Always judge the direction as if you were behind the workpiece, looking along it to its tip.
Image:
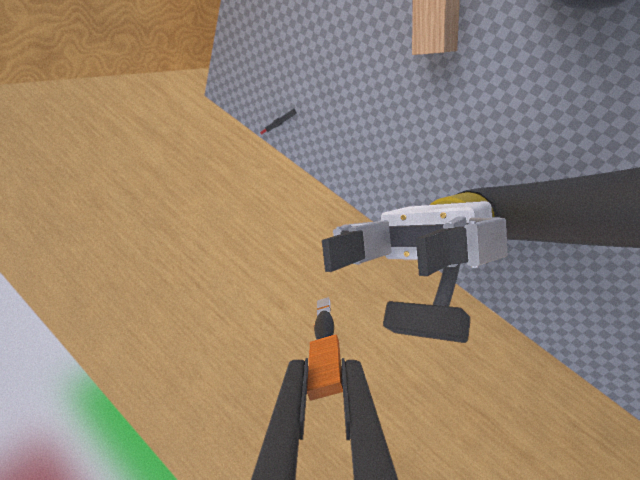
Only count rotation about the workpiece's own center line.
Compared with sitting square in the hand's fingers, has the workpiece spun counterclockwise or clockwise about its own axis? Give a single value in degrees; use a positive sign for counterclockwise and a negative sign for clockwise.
17

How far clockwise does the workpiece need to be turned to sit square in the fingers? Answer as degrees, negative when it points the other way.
17

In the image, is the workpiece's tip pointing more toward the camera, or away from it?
Away
